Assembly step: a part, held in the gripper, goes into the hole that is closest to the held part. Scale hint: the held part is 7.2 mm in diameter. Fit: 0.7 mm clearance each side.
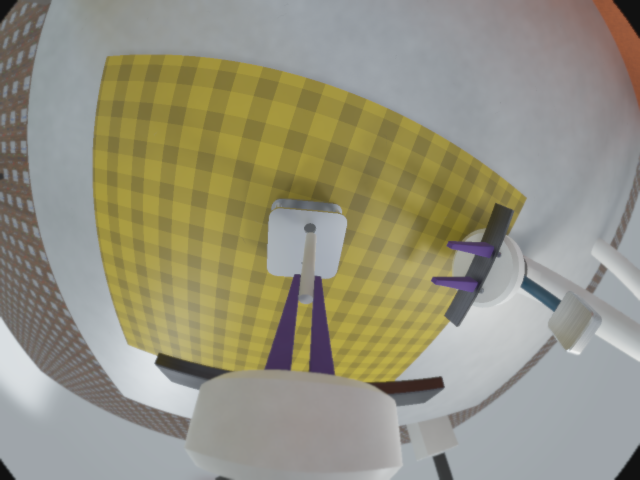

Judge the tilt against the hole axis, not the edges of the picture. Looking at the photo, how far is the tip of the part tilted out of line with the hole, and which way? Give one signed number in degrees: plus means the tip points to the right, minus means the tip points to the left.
7.1°

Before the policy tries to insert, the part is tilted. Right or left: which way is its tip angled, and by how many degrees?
Right, 7.1 degrees

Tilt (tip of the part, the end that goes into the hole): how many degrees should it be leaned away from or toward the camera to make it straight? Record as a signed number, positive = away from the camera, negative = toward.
5.2°
